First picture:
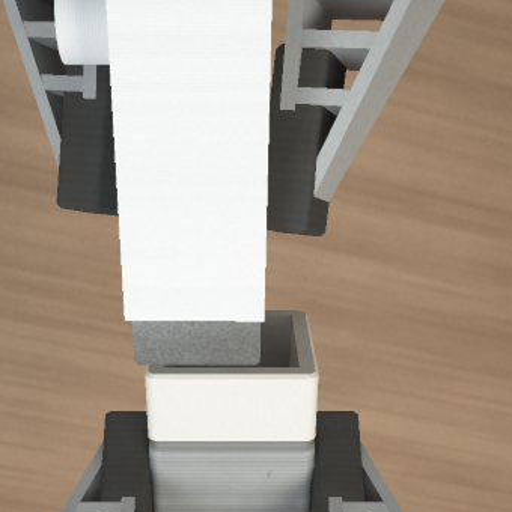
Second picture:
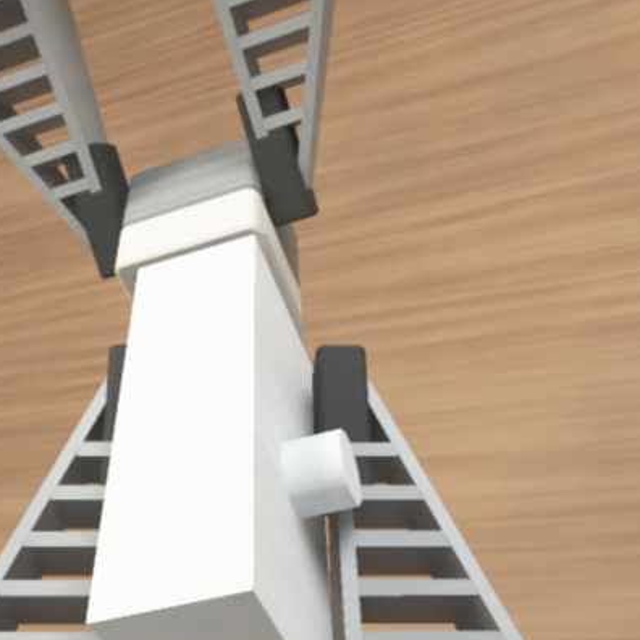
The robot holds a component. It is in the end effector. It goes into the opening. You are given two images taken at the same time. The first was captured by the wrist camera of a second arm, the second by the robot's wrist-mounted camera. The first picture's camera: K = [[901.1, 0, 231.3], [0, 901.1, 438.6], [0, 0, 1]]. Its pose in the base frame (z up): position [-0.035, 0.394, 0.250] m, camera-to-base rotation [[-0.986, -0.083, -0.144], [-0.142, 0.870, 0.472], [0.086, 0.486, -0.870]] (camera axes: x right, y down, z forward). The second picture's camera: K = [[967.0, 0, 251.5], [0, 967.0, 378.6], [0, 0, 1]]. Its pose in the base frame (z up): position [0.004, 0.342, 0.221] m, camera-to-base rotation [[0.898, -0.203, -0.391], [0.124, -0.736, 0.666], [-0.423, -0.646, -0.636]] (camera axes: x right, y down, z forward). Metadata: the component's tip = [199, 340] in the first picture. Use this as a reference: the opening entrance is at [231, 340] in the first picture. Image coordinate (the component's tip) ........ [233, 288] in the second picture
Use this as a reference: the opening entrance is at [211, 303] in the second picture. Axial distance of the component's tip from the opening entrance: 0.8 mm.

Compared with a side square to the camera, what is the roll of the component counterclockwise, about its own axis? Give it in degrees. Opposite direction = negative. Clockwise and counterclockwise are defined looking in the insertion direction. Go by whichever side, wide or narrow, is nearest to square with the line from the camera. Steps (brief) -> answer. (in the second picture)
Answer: Across its leading end, its midline runs from [185, 301] to [282, 274]
Square to the camera, that would run from [181, 286] to [284, 289]
So it's rolled about 22° counterclockwise
So: 22
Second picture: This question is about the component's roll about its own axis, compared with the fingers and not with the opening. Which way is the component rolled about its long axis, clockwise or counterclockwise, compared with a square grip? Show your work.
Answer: Across its leading end, its midline runs from [185, 301] to [282, 274]
Square in the fingers, that would run from [181, 287] to [284, 288]
So it's rolled about 21° counterclockwise
So: Counterclockwise
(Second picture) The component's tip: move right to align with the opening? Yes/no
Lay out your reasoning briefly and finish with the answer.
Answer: Leading end at [233, 288], opening at [211, 303]
Gap along the axis ≈ 0.8 mm
Pushed straight in, it lands at [233, 284]
Its miss has a component of 21.2 px right
Scale that way ≈ 7.43 px/mm
Offset = 21.2 / 7.43 = 2.9 mm
So: No
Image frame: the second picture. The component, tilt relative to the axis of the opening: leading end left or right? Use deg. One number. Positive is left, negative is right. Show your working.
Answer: Leading end at [233, 288]
50 mm back along its center line: [223, 613]
If it were straight, that would be at [225, 612]
The difference has a component of 2.2 px left
At about 10.48 px/mm, that's 2.2 / 10.48 = 0.2 mm
Its tail end leans asin(0.2 / 50) = 0° that way
So: 0
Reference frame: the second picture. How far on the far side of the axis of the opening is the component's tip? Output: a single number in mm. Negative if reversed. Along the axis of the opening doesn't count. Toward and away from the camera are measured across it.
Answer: -3.5
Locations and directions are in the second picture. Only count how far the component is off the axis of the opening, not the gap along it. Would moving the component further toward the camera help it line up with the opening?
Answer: No
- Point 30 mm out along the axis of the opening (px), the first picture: [231, 85]
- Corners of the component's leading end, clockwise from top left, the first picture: [147, 318], [254, 319], [256, 365], [137, 364]
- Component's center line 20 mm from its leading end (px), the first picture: [196, 175]
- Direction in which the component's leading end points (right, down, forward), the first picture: [0.00, 0.86, 0.50]
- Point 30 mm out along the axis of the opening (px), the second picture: [203, 470]
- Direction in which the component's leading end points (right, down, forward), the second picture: [0.00, -0.69, 0.72]
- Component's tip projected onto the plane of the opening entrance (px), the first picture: [199, 346]
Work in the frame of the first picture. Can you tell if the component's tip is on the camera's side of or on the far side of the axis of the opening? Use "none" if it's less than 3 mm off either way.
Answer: none
